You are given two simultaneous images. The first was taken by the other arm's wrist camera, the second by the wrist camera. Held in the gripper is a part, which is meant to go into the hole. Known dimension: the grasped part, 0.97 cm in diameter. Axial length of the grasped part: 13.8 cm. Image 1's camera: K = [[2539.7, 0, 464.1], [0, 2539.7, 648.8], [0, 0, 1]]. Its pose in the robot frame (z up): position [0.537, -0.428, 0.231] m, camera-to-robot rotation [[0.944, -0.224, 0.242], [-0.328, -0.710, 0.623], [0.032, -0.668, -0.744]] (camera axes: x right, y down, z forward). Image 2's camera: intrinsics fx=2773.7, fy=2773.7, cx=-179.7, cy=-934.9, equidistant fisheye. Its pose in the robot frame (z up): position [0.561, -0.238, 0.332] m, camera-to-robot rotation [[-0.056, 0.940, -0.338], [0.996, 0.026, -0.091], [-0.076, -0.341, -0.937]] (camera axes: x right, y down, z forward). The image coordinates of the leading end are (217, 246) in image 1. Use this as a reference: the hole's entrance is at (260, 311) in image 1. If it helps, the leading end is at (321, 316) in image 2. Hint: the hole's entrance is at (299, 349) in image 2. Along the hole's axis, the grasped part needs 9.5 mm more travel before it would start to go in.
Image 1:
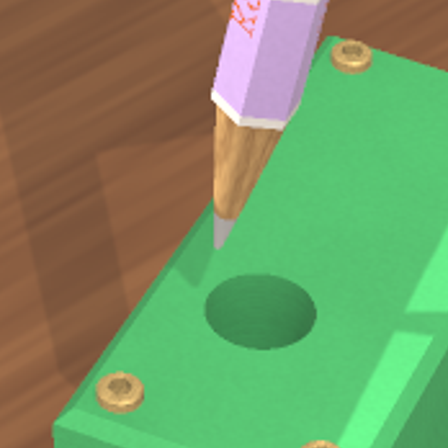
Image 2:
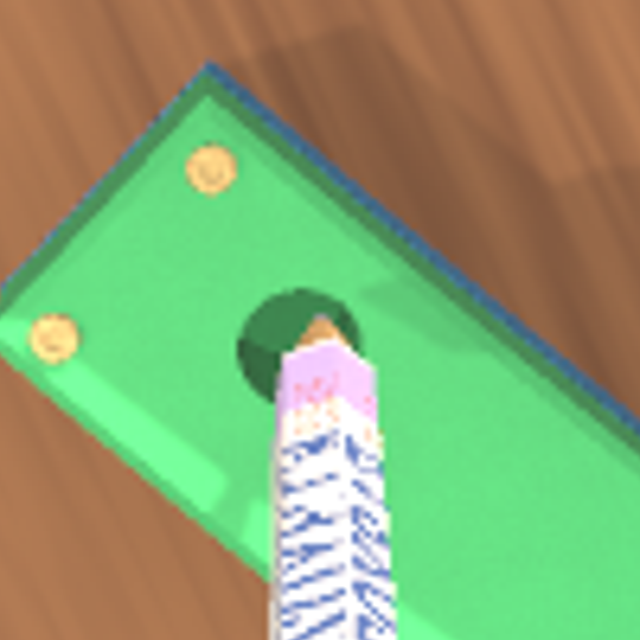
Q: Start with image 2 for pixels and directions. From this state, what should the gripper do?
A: Swing the part's rear end 2 deg right and 10 deg up in the image, pivoting on its leading end. Shift the part 1.7 mm left and 4.9 mm down in the image. Then push it straight in.
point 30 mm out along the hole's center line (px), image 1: (272, 100)
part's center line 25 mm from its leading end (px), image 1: (264, 65)
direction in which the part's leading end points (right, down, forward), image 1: [-0.27, 0.65, 0.71]
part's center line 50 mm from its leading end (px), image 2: (327, 503)
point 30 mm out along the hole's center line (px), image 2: (313, 402)
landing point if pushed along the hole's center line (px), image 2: (316, 302)
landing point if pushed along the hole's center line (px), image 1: (215, 309)
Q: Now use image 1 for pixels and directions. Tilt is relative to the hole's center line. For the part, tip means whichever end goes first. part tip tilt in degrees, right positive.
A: -10
